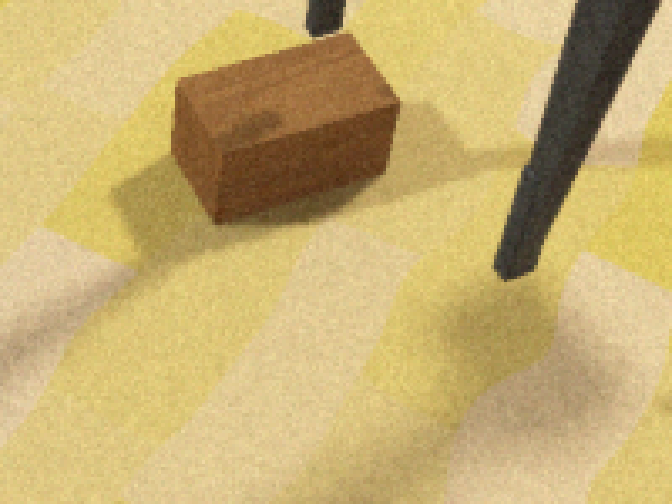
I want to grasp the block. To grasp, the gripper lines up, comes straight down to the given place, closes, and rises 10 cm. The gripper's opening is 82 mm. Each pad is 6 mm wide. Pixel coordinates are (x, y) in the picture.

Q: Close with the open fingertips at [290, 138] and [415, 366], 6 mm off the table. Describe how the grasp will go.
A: A finger hits the block on the way in.
